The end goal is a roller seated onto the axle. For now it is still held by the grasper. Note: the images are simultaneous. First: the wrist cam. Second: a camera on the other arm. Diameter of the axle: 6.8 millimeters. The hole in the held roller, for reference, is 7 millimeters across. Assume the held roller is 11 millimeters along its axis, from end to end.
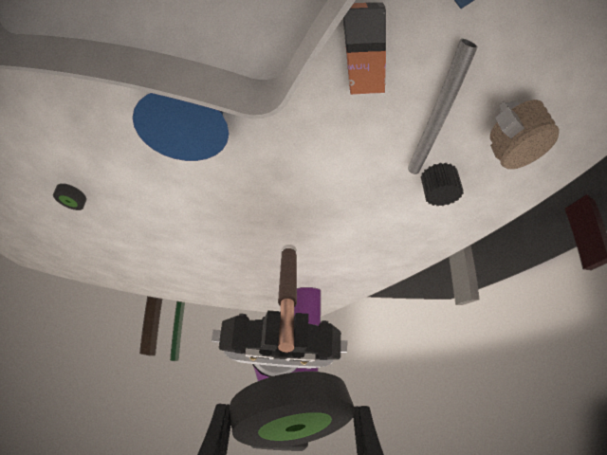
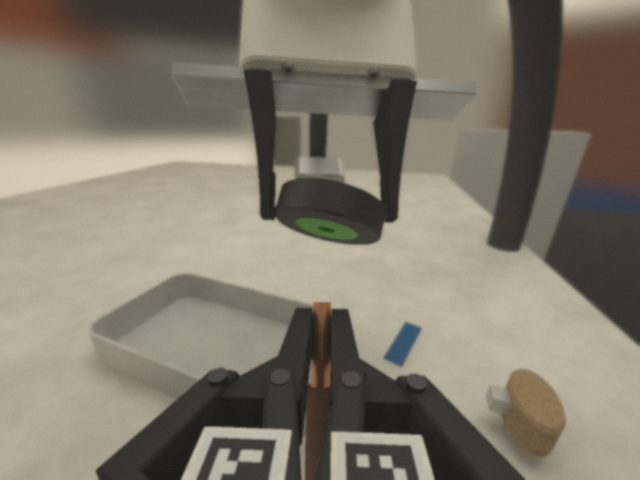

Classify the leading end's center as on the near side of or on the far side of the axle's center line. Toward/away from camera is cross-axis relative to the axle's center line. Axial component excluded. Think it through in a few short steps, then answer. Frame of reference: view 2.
View 2: leading end at (326, 229), axle at (322, 302)
View 1: leading end at (288, 401), axle at (286, 347)
Let g be the gap along the axis, d the offset away from view 2's camera, and s the offset to the right in view 2
s ≈ 1.1 mm
In view 2 it looks 27.5 mm out along the axis: 1.0 g = 27.5
In view 1 it looks 20.1 mm out along the axis: 0.8 g - 0.6 d + 0.03 s = 20.1
Solving: g = 27.5 mm, d = 3.2 mm
Answer: far side
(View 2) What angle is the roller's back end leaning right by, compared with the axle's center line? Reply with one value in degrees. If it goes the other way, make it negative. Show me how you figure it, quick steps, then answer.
Leading end at (326, 229)
10 mm back along its center line: (332, 205)
If it were straight, that would be at (326, 205)
The difference has a component of 5.2 px right
At about 2.53 px/mm, that's 5.2 / 2.53 = 2.1 mm
Its back end leans asin(2.1 / 10) = 12° that way, so its leading end points left
Answer: 12
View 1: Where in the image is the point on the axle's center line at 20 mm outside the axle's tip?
(285, 387)
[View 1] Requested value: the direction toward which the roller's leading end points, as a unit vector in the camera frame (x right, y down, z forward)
[-0.23, -0.48, 0.85]
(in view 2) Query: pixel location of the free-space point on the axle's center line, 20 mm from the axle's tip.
(323, 247)
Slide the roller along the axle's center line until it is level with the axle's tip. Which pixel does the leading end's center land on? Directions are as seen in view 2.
(325, 302)
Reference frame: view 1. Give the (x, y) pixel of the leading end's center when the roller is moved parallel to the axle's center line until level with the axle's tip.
(289, 343)
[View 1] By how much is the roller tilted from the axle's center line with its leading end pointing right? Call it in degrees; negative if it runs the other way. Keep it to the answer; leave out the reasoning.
-12
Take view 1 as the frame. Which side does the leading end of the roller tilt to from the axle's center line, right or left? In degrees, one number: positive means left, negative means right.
12
